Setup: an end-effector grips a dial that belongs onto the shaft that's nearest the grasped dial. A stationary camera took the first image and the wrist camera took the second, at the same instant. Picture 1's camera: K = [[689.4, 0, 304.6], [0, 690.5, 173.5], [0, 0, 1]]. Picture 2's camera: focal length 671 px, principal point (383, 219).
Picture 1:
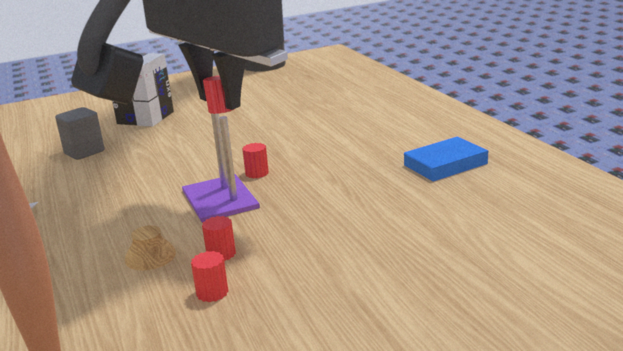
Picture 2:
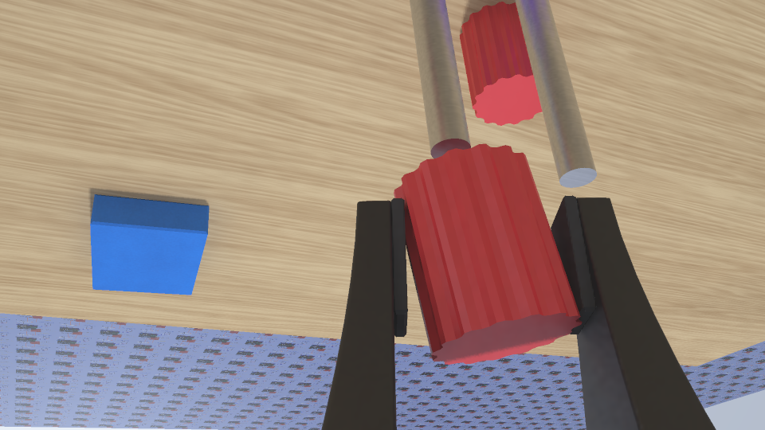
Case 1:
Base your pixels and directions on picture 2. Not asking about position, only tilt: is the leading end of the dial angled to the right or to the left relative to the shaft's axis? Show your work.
Leading end at (460, 182)
20 mm back along its center line: (498, 312)
If it were straight, that would be at (481, 312)
The difference has a component of 16.1 px to the right
At about 7.7 px/mm, that's 16.1 / 7.7 = 2.1 mm
Its rear end leans asin(2.1 / 20) = 6° that way, so its leading end points to the left
Answer: Left

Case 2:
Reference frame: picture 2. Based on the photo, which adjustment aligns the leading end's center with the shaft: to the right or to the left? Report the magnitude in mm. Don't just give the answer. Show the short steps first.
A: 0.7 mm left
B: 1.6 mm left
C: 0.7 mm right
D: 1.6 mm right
Leading end at (460, 182), shaft at (450, 150)
Gap along the axis ≈ 5.2 mm
Pushed straight on, it lands at (456, 152)
Its miss has a component of 4.9 px to the right
Scale that way ≈ 6.81 px/mm
Offset = 4.9 / 6.81 = 0.7 mm
Answer: A

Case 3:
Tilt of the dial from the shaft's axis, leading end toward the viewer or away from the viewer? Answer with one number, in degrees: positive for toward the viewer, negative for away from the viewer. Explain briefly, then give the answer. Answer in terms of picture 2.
Leading end at (460, 182)
20 mm back along its center line: (498, 312)
If it were straight, that would be at (481, 312)
The difference has a component of 3.6 px away from the viewer
At about 2.62 px/mm, that's 3.6 / 2.62 = 1.4 mm
Its rear end leans asin(1.4 / 20) = 4° that way, so its leading end points toward the viewer
Answer: 4

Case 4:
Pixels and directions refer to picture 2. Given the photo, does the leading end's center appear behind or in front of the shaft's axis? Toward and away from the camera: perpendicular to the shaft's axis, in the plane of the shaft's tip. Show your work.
Picture 2: leading end at (460, 182), shaft at (450, 150)
Picture 1: leading end at (222, 110), shaft at (223, 117)
Let g be the gap along the axis, d the offset away from picture 2's camera, and s the offset to the right in picture 2
s ≈ 0.7 mm
In picture 2 it looks 4.8 mm out along the axis: 0.83 g + 0.56 d = 4.8
In picture 1 it looks 0.0 mm across the axis (right is positive): 0.65 d - 0.76 s = 0.0
Solving: g = 5.2 mm, d = 0.8 mm
Answer: Behind
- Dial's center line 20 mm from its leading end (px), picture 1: (217, 83)
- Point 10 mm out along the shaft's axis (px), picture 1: (221, 104)
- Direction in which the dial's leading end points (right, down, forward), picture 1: [0.12, 0.94, 0.31]
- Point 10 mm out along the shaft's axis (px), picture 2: (460, 209)
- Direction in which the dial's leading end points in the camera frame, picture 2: [-0.19, -0.88, 0.43]
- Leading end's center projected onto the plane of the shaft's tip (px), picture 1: (223, 117)
